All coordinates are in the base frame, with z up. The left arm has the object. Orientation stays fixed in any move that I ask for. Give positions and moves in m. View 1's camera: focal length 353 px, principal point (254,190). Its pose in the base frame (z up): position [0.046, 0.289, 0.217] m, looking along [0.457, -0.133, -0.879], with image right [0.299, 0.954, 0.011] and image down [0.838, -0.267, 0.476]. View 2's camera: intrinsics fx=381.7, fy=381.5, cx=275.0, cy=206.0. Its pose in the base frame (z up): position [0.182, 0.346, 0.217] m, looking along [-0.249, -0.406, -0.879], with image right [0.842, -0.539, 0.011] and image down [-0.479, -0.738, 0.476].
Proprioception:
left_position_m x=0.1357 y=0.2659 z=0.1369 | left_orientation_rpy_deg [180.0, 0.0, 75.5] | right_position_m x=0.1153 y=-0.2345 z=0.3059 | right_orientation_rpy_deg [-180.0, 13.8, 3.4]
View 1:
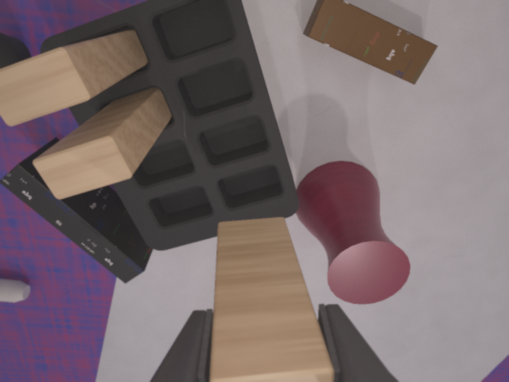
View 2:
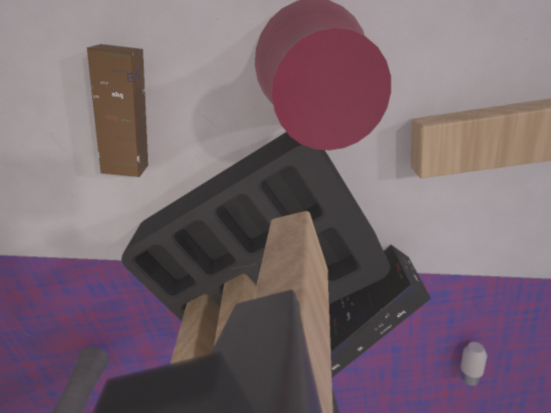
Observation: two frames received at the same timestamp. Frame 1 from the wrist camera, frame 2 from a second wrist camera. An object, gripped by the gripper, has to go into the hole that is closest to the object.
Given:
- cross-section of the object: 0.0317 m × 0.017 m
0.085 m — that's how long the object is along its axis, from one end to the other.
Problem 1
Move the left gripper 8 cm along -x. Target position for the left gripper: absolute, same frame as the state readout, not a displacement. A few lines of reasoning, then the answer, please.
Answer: Now at x=0.1357 y=0.2659 z=0.1369
Move by x=-0.0800 y=0.0000 z=0.0000
x: 0.1357 - 0.0800 = 0.0557
y: 0.2659 + 0.0000 = 0.2659
z: 0.1369 + 0.0000 = 0.1369
=> x=0.0557 y=0.2659 z=0.1369
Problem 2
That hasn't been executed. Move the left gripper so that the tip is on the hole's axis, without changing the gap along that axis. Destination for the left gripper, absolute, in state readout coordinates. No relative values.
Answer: x=0.1341 y=0.2655 z=0.1369
